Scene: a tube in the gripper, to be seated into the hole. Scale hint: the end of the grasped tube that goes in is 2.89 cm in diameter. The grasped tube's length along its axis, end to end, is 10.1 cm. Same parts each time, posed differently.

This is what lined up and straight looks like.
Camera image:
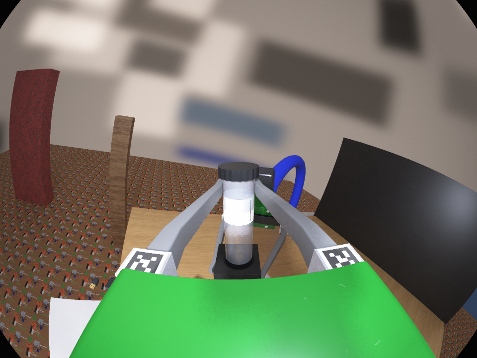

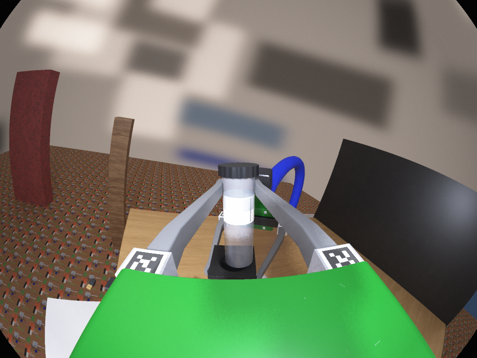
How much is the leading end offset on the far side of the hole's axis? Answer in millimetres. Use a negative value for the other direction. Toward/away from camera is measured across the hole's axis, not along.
-2.3
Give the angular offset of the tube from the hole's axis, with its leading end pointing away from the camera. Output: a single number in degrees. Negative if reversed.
-4
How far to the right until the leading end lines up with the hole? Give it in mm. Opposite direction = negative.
-5.2
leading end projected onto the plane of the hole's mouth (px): (239, 262)

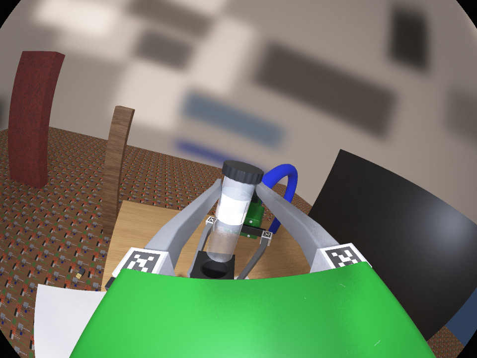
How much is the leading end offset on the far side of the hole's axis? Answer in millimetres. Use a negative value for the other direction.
0.7
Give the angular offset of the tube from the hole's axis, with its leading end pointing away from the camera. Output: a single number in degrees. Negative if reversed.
1
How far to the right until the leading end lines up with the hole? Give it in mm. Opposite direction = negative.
-4.4
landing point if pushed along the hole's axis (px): (218, 267)

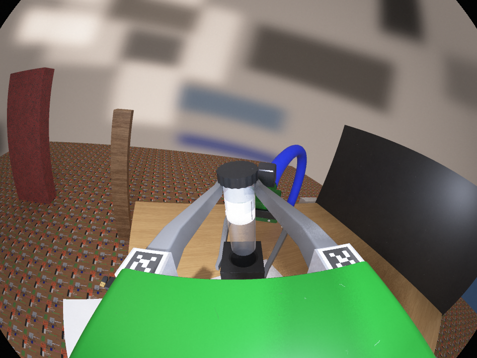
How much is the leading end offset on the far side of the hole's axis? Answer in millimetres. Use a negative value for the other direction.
7.6
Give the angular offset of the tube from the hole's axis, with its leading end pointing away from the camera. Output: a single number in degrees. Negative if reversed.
7
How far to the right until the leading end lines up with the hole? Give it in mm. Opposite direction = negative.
-0.5
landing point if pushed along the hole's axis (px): (243, 252)

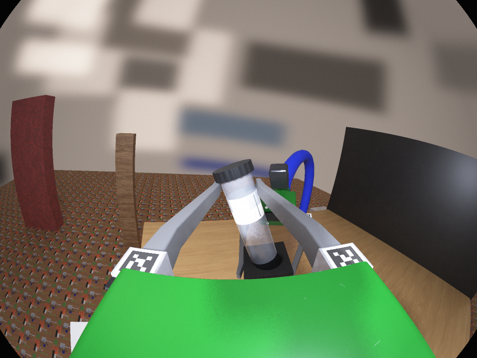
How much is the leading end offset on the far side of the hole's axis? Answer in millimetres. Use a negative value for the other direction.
2.8
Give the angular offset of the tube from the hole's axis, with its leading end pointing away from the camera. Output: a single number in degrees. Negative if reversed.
-1
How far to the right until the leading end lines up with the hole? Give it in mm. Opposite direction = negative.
3.6
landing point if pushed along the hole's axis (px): (263, 257)

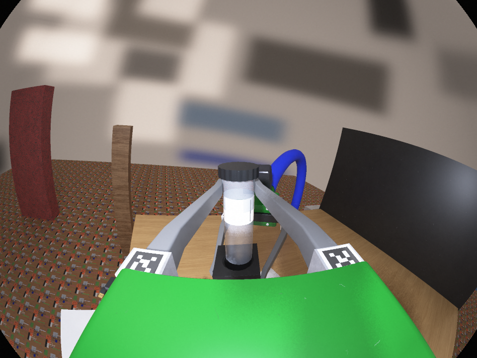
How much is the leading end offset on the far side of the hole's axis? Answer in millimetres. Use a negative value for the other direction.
2.5
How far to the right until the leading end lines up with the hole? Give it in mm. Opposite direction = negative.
-1.5
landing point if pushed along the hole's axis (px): (239, 258)

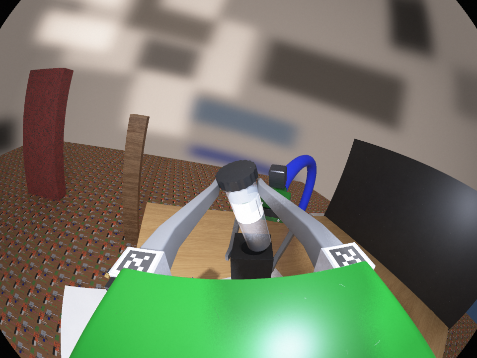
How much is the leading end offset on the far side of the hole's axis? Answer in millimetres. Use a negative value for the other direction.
-1.1
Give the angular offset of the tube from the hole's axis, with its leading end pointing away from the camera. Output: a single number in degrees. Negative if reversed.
17
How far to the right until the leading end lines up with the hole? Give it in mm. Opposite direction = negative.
-6.5
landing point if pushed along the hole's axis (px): (258, 246)

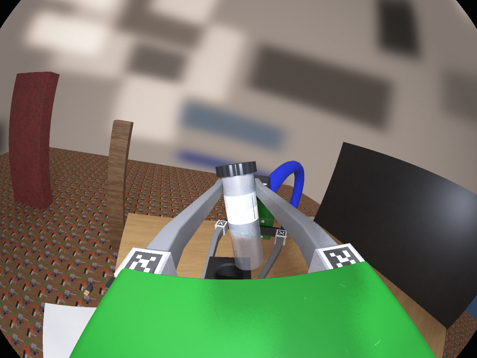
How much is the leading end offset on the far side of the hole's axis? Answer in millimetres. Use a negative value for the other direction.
2.4
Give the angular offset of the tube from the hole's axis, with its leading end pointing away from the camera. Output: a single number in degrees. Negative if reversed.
-9
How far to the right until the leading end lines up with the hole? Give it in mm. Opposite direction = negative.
-21.1
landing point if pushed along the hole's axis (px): (249, 272)
